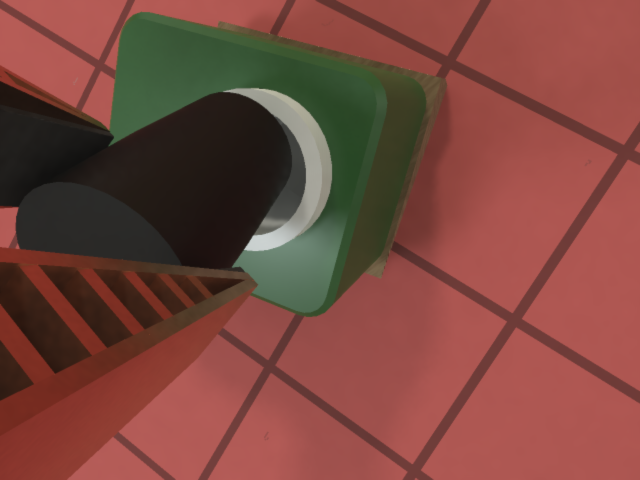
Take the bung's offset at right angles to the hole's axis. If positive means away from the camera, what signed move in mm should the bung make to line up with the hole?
+1 mm

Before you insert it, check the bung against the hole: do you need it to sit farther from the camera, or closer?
Farther

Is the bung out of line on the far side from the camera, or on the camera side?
On the camera side, 1 mm.

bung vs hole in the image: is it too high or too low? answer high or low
high

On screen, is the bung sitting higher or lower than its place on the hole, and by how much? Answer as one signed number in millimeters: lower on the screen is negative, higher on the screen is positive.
+5 mm

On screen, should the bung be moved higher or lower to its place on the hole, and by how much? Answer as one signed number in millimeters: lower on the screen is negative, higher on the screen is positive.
-5 mm

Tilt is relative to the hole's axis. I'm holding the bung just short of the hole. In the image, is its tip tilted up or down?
Up

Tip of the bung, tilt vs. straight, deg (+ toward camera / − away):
4°

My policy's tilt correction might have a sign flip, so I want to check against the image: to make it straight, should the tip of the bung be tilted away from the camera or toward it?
The tip should be tilted away from the camera.
